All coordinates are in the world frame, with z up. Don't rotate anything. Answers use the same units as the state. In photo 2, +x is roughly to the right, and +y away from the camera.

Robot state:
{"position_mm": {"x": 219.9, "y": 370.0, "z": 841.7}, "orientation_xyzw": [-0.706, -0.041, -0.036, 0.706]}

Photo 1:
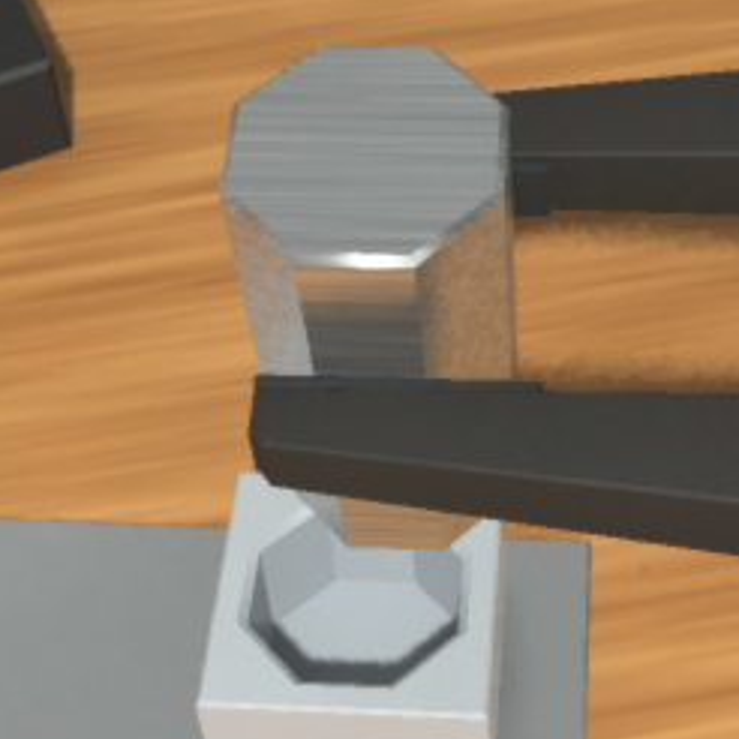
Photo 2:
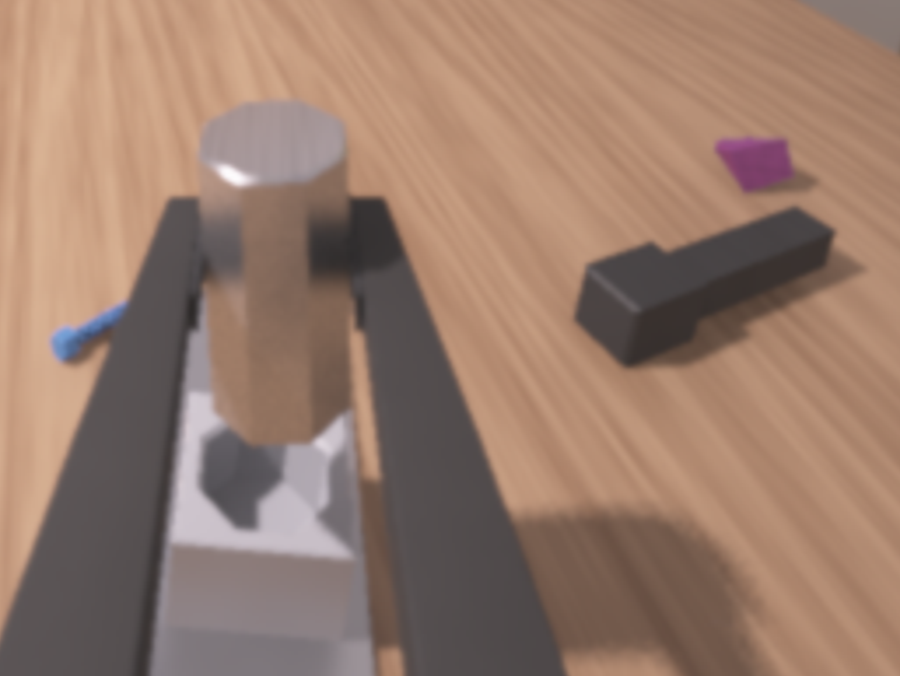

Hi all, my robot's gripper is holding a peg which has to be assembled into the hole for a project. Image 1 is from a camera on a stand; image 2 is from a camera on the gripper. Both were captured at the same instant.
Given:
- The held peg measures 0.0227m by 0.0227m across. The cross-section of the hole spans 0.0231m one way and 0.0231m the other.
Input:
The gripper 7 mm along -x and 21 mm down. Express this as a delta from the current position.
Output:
{"x": -7.0, "y": 0.0, "z": -21.0}
